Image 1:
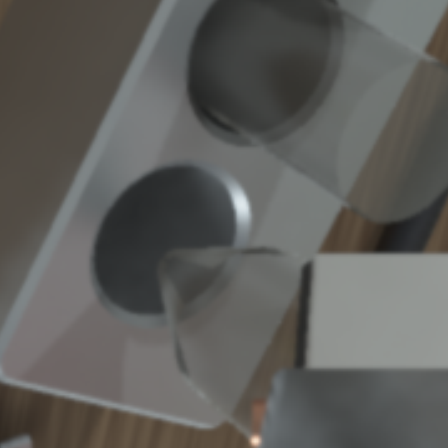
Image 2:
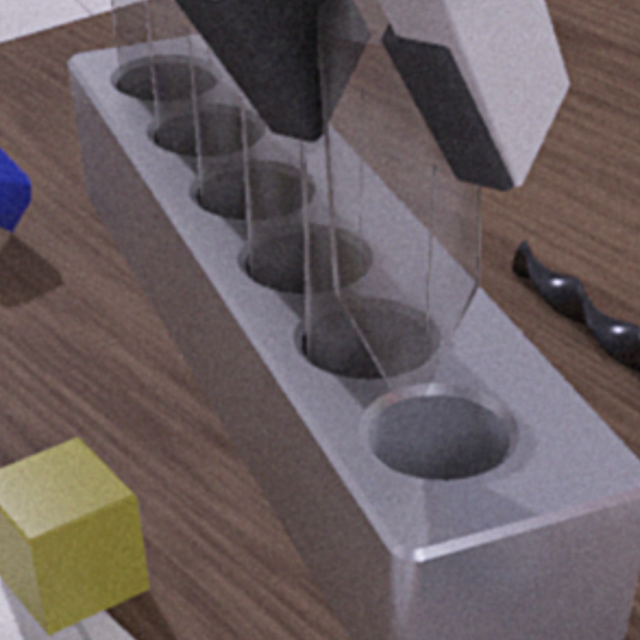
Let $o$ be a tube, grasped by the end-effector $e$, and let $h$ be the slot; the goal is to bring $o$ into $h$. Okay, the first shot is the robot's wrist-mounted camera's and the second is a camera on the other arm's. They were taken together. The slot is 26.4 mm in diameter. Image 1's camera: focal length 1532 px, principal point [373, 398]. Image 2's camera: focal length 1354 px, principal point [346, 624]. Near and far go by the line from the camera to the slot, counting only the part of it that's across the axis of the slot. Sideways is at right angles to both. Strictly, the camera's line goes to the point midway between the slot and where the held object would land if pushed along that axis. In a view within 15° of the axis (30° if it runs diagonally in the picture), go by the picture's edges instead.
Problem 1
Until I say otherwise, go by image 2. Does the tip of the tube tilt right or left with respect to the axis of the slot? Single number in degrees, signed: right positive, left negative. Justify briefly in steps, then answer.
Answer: Tip at [409, 390]
50 mm back along its center line: [402, 112]
If it were straight, that would be at [421, 114]
The difference has a component of 19.0 px left
At about 6.64 px/mm, that's 19.0 / 6.64 = 2.9 mm
Its back end leans asin(2.9 / 50) = 3° that way, so its tip points right
=> 3
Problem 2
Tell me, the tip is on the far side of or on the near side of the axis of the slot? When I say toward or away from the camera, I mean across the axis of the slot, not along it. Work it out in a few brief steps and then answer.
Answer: Image 2: tip at [409, 390], slot at [438, 429]
Image 1: tip at [174, 267], slot at [172, 245]
Let g be the gap along the axis, d the offset away from image 2's camera, and s the offset to the right in image 2
s ≈ -5.7 mm
In image 2 it looks 6.7 mm out along the axis: 0.8 g + 0.6 d + 0.01 s = 6.7
In image 1 it looks 2.3 mm across the axis (down is positive): -0.98 d + 0.19 s = 2.3
Solving: g = 11.0 mm, d = -3.5 mm
=> near side
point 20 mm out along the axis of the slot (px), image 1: [239, 300]
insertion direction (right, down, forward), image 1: [-0.59, -0.48, 0.65]
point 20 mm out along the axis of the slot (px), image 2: [444, 336]
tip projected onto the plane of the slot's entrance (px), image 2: [407, 439]
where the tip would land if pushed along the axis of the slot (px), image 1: [139, 237]
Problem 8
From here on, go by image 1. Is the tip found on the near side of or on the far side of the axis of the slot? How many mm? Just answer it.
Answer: near side, 6.2 mm
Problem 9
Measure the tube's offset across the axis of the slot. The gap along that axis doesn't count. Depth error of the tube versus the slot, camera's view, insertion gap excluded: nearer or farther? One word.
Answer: nearer
